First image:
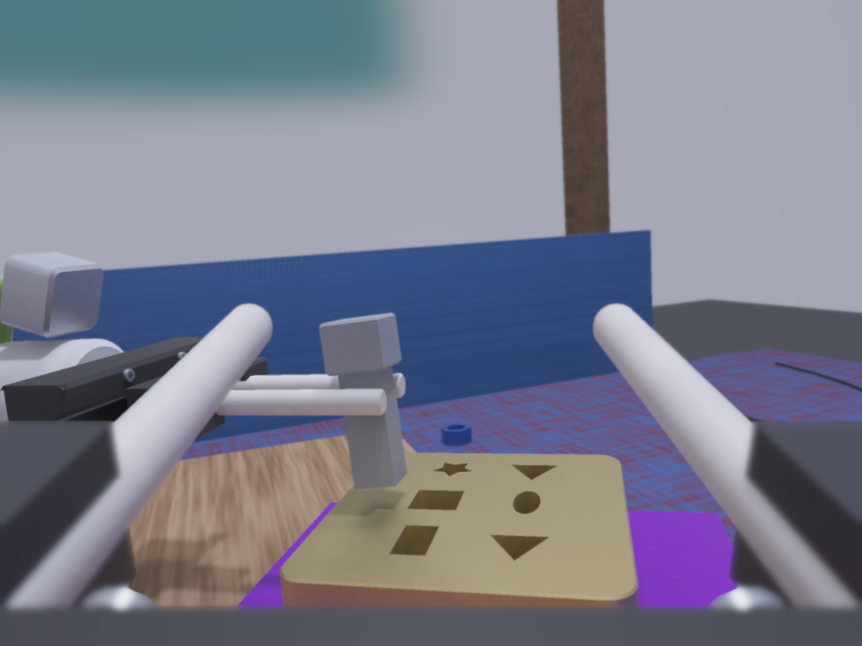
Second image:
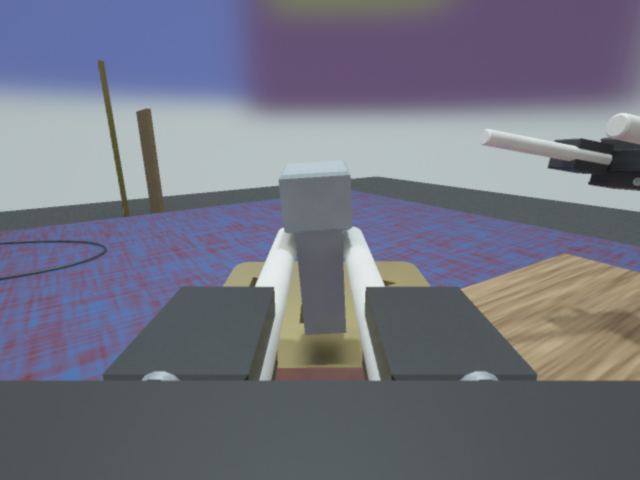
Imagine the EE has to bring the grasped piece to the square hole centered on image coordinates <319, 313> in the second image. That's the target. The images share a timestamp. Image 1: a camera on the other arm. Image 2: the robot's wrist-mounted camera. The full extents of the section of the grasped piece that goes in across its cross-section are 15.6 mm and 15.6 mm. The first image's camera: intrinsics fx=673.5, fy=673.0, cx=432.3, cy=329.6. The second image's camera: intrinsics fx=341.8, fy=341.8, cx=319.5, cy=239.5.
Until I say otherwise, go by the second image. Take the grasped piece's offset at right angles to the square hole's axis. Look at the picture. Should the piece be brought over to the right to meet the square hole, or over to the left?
left

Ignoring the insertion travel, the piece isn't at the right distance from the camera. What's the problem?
It's too close to the camera.

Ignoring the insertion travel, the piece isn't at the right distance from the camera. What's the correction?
Move it farther from the camera.

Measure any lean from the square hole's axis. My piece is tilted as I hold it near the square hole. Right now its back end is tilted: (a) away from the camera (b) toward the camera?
b

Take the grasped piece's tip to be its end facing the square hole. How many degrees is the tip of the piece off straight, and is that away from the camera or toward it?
5°, away from the camera

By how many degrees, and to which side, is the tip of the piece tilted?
4° to the right

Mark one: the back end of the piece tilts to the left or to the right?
left

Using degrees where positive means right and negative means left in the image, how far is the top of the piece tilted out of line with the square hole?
-4°
